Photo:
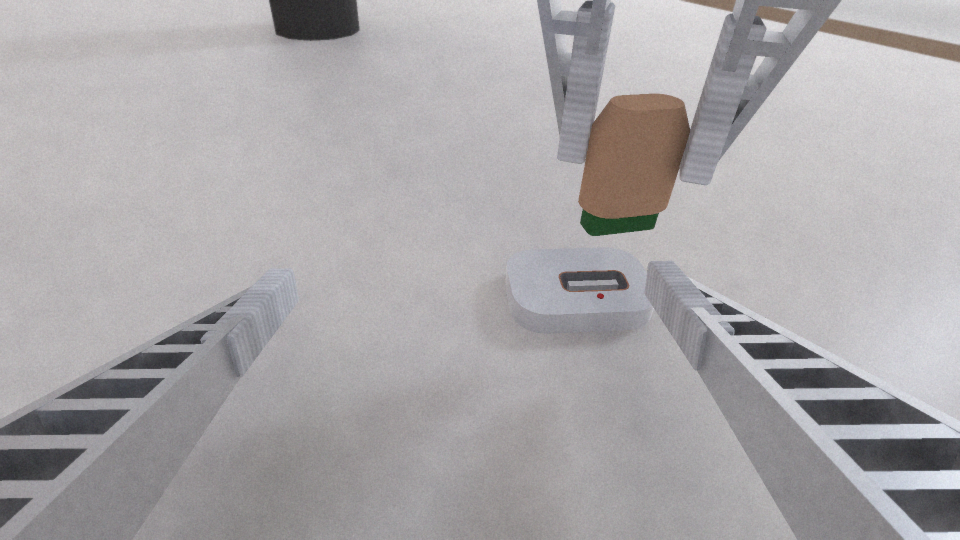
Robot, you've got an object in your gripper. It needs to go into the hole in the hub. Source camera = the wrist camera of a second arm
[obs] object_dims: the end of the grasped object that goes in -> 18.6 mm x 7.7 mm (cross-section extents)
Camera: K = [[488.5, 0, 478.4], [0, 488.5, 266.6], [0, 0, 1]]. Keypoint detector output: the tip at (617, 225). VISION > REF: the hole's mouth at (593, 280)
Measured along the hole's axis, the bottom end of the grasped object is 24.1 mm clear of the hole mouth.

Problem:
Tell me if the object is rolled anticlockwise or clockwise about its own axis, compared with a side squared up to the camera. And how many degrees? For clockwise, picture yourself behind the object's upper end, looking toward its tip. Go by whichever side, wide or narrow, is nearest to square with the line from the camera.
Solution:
33 deg anticlockwise

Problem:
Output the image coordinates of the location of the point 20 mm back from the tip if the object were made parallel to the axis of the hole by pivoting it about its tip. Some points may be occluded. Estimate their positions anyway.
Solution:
(634, 153)

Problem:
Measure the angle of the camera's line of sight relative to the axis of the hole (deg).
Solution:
52

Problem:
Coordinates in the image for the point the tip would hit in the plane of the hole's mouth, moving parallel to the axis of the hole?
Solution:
(599, 295)

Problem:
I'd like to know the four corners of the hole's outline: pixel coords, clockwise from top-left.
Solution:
(558, 272), (620, 270), (629, 288), (564, 291)

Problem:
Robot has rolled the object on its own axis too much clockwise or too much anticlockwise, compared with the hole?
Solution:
anticlockwise

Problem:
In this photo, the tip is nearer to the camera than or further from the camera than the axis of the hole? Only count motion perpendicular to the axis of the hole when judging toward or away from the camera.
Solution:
nearer

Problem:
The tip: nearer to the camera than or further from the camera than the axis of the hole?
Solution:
nearer

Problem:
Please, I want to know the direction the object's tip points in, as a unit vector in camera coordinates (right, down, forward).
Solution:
[-0.03, 0.78, 0.62]

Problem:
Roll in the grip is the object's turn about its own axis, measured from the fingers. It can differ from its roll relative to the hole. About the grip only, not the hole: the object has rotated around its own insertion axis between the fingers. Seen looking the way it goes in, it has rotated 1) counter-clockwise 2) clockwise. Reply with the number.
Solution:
1
